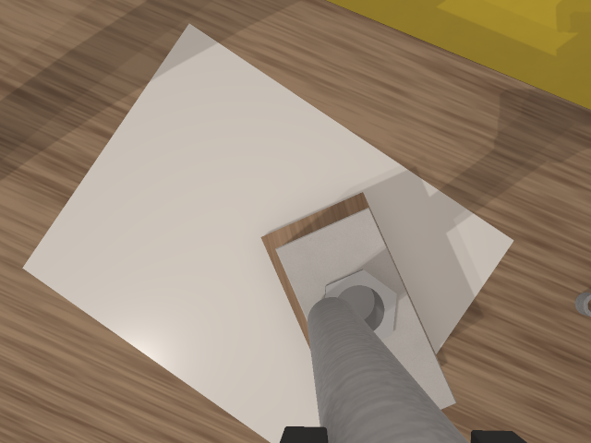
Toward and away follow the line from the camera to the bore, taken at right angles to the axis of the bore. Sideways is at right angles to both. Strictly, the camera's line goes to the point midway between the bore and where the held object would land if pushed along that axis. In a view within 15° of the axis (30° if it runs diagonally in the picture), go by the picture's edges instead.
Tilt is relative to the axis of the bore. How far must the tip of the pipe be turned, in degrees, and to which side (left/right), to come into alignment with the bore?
2 degrees, right
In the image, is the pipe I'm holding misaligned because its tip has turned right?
No
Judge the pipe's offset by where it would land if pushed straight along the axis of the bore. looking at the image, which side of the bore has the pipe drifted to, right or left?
left
